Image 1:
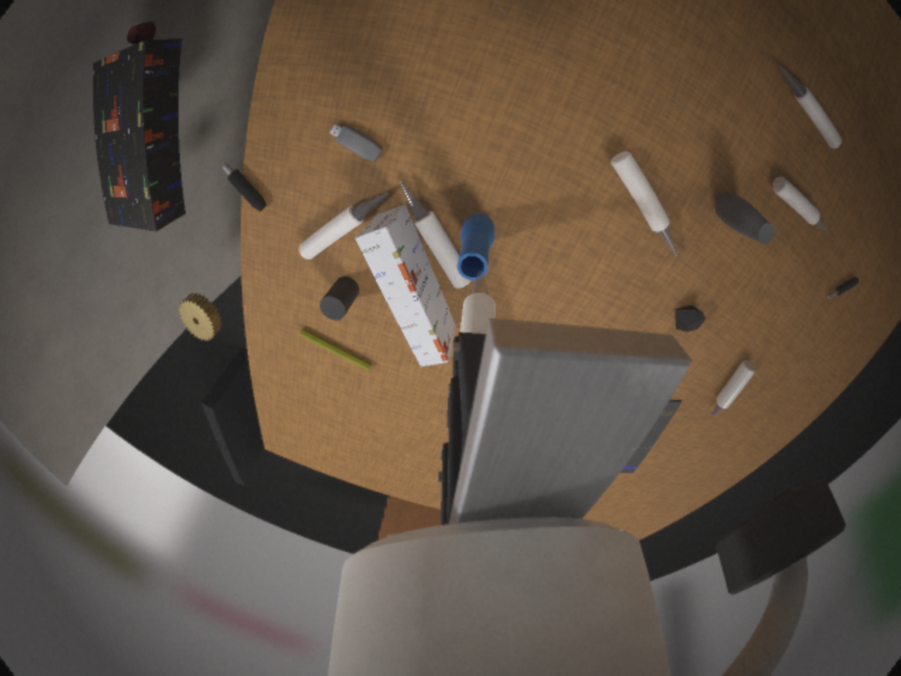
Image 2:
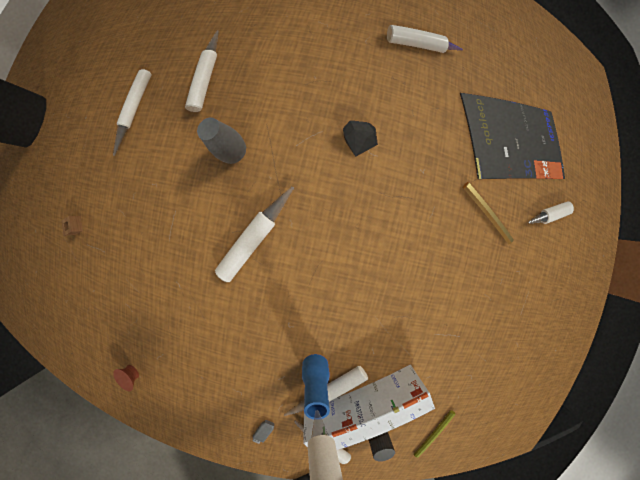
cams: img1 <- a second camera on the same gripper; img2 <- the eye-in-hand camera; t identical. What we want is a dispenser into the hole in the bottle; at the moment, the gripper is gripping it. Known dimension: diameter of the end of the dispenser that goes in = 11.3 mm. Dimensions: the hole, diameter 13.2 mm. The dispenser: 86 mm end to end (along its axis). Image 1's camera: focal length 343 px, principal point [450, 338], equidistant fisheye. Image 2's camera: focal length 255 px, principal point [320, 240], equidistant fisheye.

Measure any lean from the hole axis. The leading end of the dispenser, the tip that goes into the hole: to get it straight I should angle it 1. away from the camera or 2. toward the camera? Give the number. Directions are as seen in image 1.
1
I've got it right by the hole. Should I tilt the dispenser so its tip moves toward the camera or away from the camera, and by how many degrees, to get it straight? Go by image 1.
Tip away from the camera, 3°
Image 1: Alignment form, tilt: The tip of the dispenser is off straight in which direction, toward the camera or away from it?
The tip is off straight by 3° toward the camera.
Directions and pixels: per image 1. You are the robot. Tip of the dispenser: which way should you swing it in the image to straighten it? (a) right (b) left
a
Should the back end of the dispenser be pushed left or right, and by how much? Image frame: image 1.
Left, 3°
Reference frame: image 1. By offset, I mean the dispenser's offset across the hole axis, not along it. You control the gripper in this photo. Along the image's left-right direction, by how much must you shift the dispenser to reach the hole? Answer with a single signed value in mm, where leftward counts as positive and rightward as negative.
+5 mm
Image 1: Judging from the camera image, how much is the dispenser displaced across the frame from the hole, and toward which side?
5 mm toward the right
